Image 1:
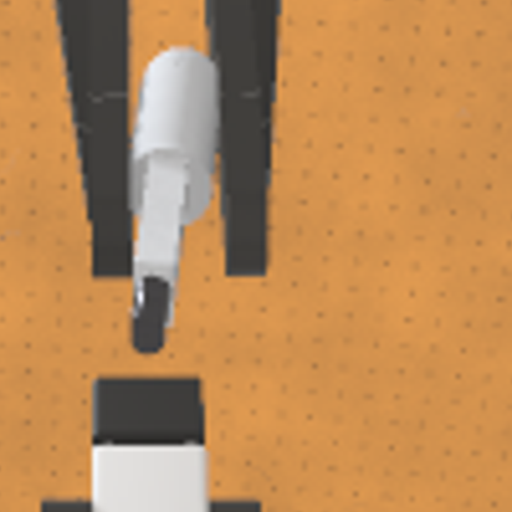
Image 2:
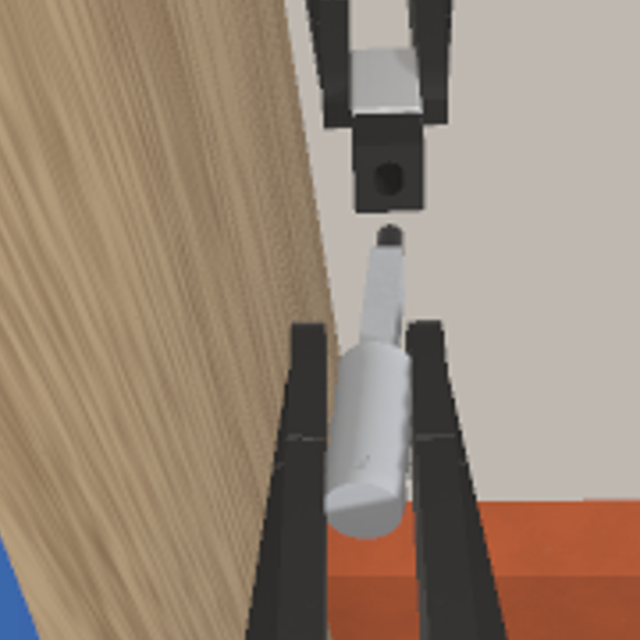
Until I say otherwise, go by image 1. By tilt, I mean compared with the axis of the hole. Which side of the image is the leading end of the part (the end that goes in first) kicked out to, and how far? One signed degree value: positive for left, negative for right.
6°

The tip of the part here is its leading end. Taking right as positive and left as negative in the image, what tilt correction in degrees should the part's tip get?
6°

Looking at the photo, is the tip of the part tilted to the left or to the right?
To the left.
